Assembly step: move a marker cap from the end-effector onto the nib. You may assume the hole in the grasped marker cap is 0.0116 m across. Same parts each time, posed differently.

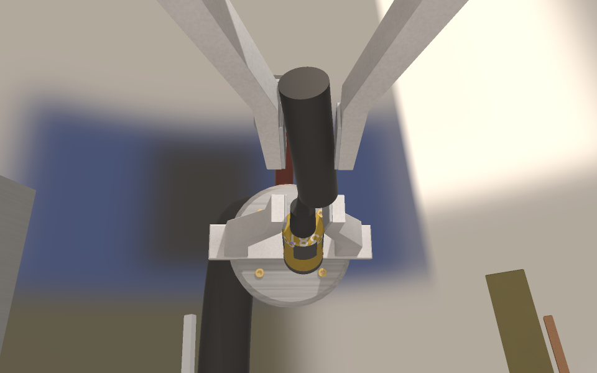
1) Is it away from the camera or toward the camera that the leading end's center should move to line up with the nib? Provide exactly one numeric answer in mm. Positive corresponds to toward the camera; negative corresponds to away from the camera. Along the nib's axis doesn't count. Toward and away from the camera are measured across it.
-0.7

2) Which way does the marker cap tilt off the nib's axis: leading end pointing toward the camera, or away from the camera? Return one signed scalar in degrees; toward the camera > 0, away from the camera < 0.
4

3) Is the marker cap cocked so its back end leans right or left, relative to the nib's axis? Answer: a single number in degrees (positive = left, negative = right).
6
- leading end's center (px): (318,192)
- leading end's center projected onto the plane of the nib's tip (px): (318,194)
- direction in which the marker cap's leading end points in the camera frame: [0.11, 0.64, 0.76]

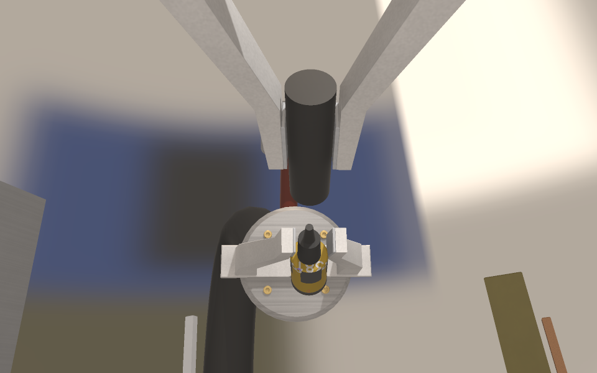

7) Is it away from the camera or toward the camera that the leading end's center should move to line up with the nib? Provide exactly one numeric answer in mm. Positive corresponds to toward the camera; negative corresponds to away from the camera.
0.0

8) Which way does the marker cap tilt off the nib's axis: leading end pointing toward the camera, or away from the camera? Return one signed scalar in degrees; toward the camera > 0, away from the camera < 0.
0

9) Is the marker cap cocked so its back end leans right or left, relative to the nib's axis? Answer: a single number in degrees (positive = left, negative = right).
0
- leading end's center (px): (309,189)
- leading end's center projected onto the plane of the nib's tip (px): (309,227)
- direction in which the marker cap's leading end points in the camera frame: [0.01, 0.58, 0.81]

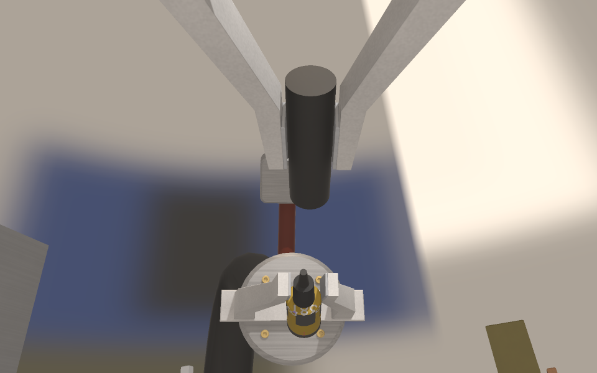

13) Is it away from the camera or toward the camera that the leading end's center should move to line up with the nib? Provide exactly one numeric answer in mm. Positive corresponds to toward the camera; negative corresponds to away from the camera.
0.8

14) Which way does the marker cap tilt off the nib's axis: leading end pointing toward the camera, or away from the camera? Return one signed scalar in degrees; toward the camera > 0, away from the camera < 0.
0

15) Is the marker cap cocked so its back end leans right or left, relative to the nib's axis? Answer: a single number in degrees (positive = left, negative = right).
0
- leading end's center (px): (309,194)
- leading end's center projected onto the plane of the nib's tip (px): (308,270)
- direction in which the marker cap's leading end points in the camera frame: [0.01, 0.66, 0.75]

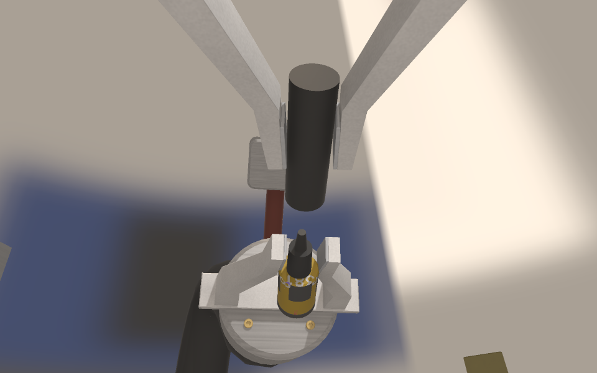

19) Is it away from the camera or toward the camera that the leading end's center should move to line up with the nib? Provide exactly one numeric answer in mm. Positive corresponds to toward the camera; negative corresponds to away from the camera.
-0.3

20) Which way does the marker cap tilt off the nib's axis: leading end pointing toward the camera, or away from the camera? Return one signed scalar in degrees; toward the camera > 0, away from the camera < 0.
0

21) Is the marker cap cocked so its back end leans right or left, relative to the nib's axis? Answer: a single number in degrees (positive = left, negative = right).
0
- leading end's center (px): (304,197)
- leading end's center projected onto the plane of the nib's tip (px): (301,232)
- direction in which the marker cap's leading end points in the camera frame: [-0.05, 0.71, 0.70]
